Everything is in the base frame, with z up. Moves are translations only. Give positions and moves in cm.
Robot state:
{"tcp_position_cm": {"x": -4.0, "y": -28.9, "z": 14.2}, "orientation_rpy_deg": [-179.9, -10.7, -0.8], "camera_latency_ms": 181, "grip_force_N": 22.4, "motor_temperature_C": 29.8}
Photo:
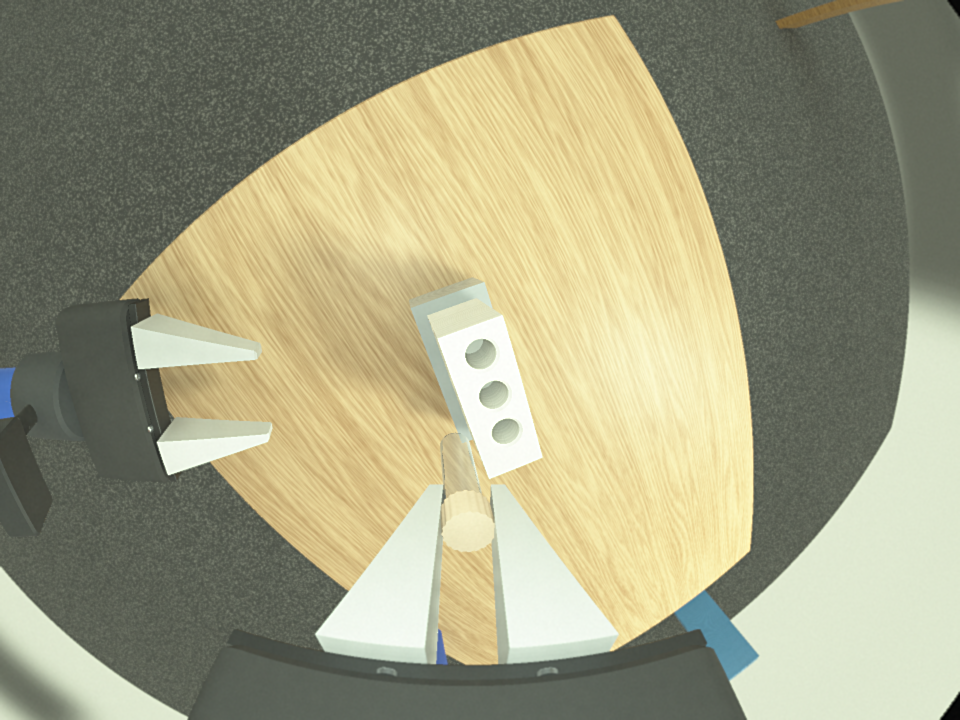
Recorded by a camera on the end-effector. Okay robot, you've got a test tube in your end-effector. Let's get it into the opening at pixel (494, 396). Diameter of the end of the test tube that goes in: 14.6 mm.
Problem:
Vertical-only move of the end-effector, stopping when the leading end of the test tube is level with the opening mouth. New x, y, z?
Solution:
{"x": -4.0, "y": -28.9, "z": 13.5}

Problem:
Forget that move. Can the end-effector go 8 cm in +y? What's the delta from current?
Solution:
{"x": 0.0, "y": 8.0, "z": 0.0}
